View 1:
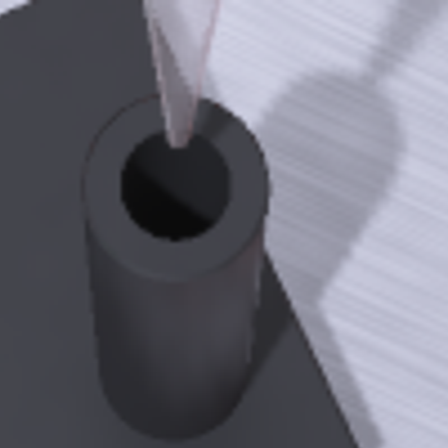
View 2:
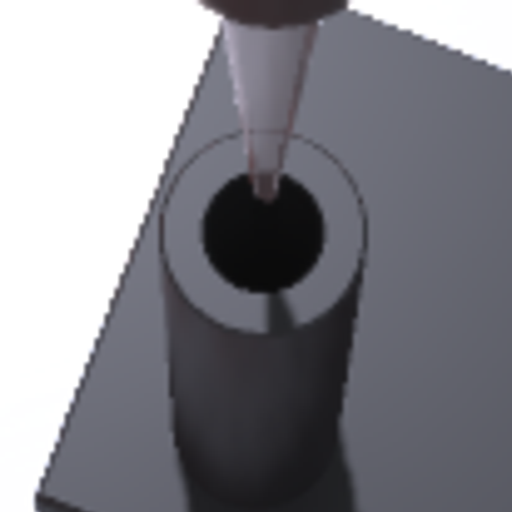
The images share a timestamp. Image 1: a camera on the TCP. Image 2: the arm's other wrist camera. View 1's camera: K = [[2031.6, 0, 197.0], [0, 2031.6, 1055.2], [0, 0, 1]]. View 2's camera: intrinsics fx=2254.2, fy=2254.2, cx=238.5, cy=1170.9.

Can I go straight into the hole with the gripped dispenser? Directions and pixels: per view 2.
Yes. It's lined up and straight, so slide it straight in.
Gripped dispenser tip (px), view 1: (178, 138)
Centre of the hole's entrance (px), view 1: (175, 185)
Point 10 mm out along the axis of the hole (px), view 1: (176, 131)
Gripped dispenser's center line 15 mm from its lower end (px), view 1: (181, 46)
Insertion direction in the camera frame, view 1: [-0.02, 0.00, 1.00]
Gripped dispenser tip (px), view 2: (265, 189)
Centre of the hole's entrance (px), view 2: (263, 232)
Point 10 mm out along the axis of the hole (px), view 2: (265, 174)
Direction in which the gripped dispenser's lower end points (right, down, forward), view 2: [0.00, -0.01, 1.00]
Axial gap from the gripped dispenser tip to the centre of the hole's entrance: 8.3 mm
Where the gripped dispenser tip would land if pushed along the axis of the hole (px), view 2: (263, 236)
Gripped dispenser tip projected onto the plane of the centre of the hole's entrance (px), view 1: (178, 182)
